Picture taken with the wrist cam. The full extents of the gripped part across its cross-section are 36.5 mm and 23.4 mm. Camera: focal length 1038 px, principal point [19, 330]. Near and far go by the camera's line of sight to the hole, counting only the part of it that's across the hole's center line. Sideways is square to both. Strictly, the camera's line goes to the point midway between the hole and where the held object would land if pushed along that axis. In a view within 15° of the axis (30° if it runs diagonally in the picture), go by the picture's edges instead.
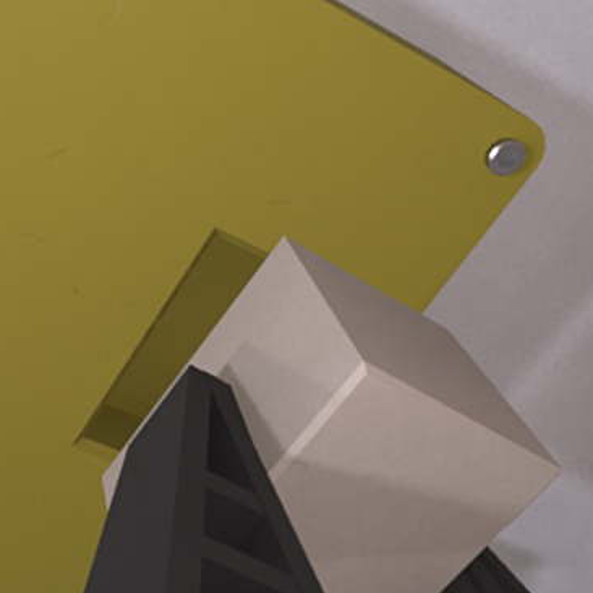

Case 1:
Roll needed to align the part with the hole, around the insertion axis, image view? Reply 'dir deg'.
ccw 3
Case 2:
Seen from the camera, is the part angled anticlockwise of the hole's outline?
No
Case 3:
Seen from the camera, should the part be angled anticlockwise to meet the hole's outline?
Yes
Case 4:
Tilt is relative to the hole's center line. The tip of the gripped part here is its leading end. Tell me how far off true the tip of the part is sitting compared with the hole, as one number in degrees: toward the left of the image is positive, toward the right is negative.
-2°
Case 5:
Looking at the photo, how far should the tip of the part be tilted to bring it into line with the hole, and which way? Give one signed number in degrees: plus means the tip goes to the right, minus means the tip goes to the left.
-2°
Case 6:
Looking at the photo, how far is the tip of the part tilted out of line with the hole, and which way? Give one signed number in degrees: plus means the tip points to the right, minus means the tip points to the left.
2°
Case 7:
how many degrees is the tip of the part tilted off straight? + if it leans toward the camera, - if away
-2°
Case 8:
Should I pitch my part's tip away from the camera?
No.
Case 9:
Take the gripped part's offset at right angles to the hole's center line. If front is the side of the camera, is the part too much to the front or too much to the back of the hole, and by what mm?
Too much to the front, 13 mm.
